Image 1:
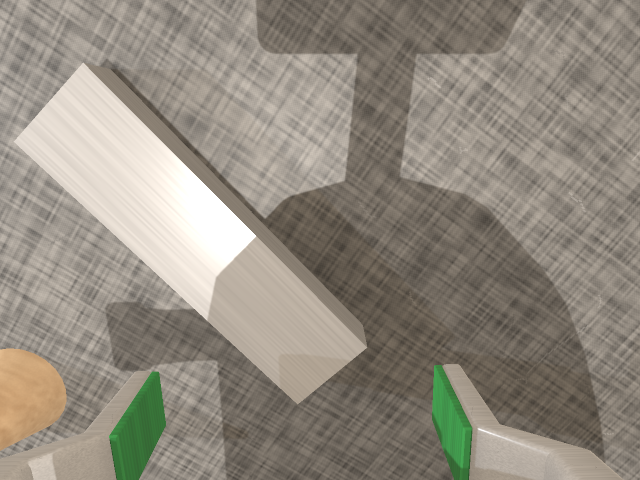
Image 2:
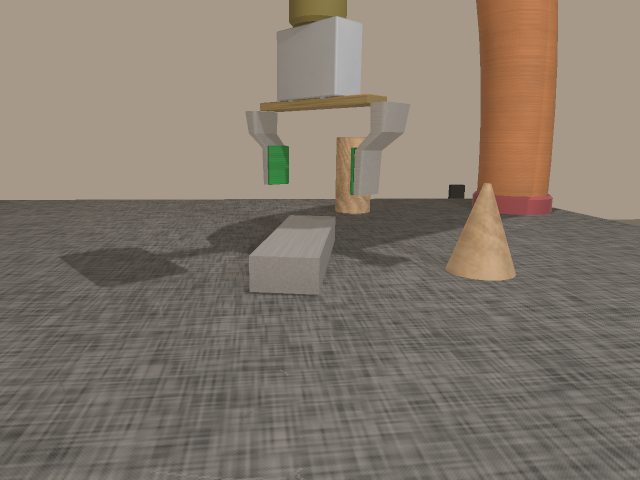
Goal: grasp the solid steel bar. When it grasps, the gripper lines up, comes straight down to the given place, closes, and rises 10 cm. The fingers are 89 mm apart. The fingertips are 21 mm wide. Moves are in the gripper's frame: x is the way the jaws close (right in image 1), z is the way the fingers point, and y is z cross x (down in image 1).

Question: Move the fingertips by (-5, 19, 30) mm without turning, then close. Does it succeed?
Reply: No.

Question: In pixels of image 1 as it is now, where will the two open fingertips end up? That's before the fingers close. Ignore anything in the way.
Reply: (181, 395) and (401, 390)

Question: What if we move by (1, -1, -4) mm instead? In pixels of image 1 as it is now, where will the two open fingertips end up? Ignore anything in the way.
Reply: (161, 401) and (439, 395)

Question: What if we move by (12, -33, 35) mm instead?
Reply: (214, 270) and (445, 264)

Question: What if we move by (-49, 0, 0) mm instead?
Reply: (17, 401) and (285, 395)
